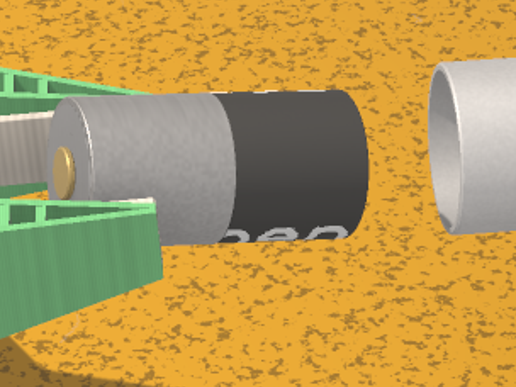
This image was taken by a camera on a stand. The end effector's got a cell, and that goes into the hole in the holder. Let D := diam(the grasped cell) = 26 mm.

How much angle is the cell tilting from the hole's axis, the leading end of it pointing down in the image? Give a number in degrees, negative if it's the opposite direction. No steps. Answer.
+2
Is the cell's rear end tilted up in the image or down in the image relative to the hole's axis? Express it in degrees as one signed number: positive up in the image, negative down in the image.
+2
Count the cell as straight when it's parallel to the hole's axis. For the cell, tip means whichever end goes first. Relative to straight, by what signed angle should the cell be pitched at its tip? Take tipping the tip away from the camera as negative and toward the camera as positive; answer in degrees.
+13°
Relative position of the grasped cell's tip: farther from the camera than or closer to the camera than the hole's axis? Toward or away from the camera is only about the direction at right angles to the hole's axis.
closer
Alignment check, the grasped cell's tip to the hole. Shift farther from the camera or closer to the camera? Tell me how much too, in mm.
farther, 3 mm
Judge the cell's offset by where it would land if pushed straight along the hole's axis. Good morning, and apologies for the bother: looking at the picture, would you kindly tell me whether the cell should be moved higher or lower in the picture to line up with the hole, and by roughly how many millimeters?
Higher, by 1 mm
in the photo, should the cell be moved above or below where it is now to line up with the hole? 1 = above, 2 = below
1
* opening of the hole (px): [444, 149]
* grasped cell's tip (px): [342, 164]
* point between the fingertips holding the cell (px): [157, 184]
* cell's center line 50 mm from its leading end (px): [67, 173]
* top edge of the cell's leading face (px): [339, 89]
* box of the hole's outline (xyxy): [428, 70, 459, 227]
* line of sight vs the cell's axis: 68°
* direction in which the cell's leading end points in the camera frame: [0.93, -0.04, 0.36]
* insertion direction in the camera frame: [0.99, -0.07, 0.15]
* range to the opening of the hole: 63.5 cm
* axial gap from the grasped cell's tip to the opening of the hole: 19 mm
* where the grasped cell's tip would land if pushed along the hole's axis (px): [447, 156]
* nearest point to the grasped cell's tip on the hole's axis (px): [339, 156]
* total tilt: 13°
